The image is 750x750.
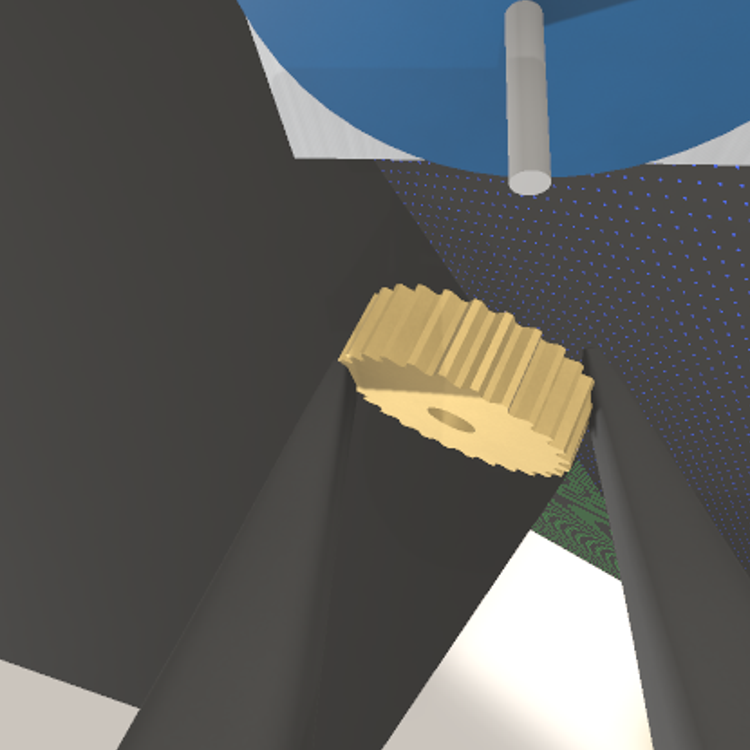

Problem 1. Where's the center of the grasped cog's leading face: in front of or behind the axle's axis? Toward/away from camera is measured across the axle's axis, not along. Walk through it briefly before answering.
Leading end at (481, 355), axle at (530, 183)
Gap along the axis ≈ 50.6 mm
Pushed straight on, it lands at (480, 159)
Its miss has a component of 25.3 px toward the viewer
Scale that way ≈ 2.46 px/mm
Offset = 25.3 / 2.46 = 10.3 mm
So: in front
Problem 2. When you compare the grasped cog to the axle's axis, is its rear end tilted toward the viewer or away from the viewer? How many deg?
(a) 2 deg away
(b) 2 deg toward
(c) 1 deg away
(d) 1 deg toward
b
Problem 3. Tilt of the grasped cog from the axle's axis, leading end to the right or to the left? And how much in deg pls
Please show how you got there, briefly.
Leading end at (481, 355)
10 mm back along its center line: (462, 396)
If it were straight, that would be at (481, 400)
The difference has a component of 19.2 px to the left
At about 4.74 px/mm, that's 19.2 / 4.74 = 4.1 mm
Its rear end leans asin(4.1 / 10) = 24° that way, so its leading end points to the right
So: right, 24 deg
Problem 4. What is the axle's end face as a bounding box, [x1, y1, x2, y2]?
[509, 170, 551, 195]
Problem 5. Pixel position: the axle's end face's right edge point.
(551, 182)
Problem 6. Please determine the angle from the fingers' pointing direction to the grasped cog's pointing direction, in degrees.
36 deg
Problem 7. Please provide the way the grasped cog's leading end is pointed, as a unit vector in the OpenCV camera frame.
[0.40, -0.86, 0.33]
